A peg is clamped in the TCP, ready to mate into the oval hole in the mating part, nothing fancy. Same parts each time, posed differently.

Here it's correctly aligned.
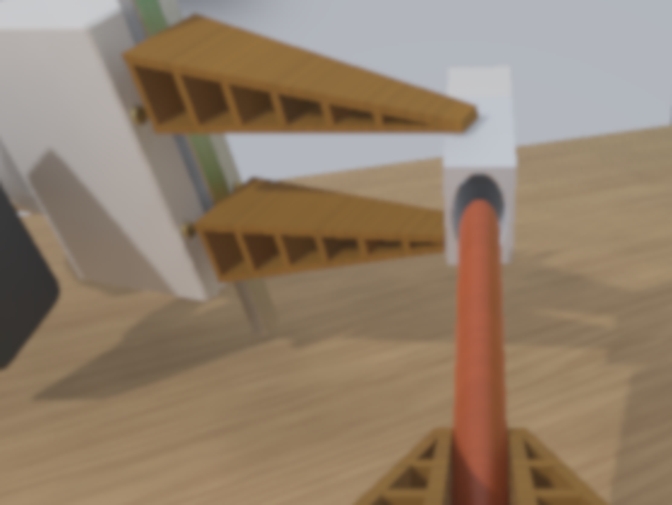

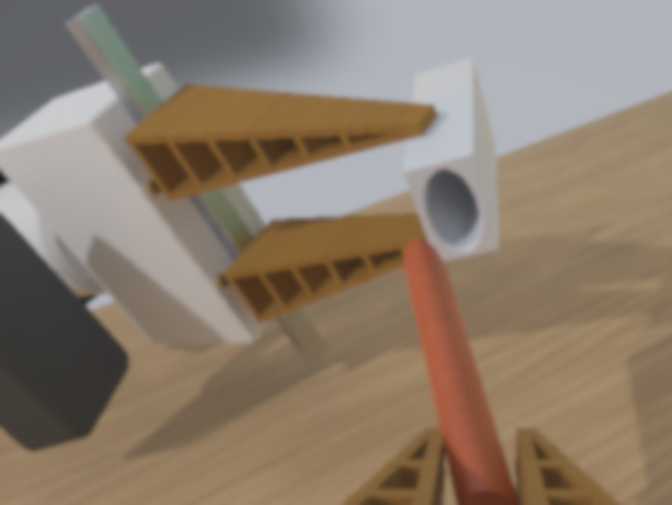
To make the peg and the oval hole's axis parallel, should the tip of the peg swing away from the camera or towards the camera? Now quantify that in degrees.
Towards, 9°
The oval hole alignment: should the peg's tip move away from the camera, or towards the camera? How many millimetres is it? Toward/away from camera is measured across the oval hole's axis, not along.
Towards, 8 mm
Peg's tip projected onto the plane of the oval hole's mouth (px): (429, 241)
